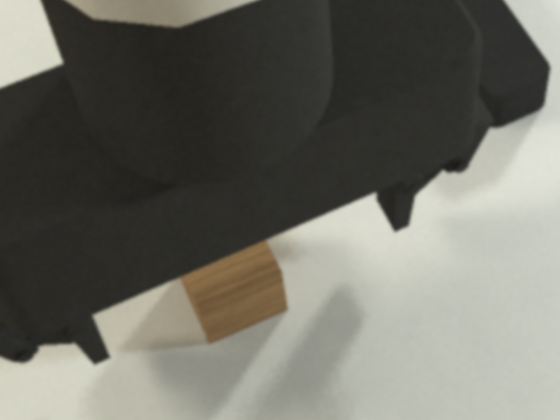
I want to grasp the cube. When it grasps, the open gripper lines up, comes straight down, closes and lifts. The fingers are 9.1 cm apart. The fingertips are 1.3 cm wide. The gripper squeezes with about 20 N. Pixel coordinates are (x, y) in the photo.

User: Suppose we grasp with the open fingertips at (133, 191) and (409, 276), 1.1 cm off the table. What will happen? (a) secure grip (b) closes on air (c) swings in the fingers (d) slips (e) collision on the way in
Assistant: d
